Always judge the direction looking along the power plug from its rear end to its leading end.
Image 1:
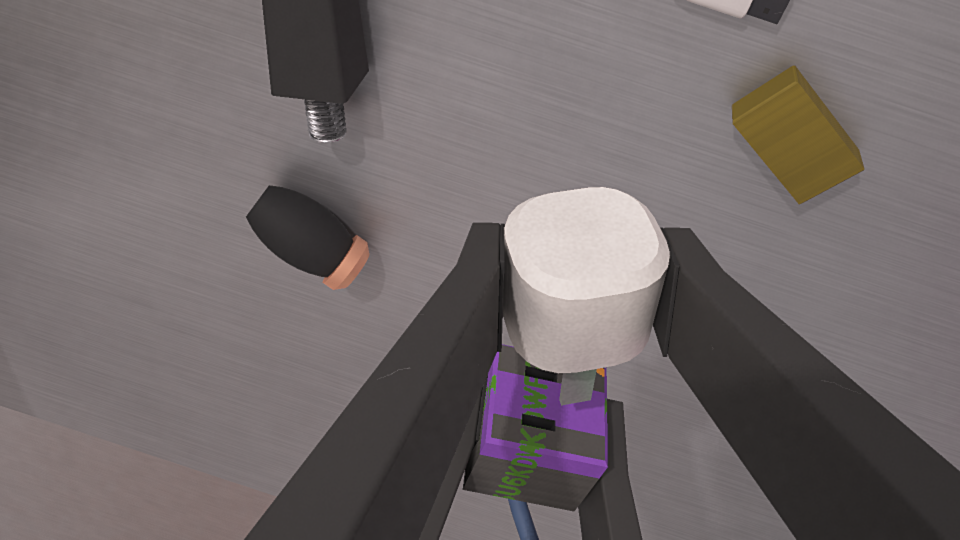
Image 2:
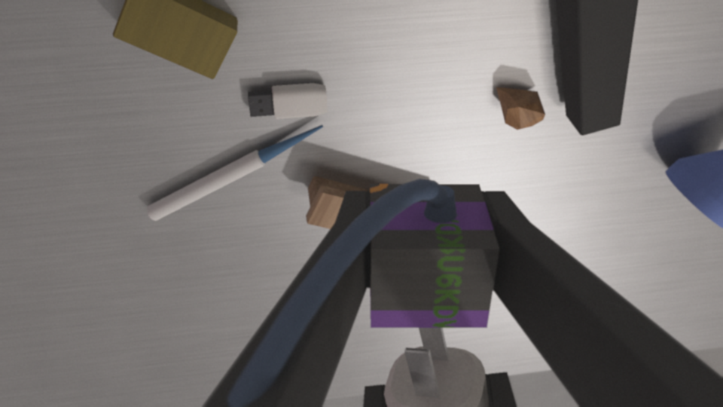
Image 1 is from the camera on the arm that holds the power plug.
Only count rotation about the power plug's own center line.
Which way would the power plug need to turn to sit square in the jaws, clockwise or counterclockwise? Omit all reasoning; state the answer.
Clockwise

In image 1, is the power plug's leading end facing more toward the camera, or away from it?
Away

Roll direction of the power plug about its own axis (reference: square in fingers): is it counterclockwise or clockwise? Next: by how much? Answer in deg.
Counterclockwise, 14°
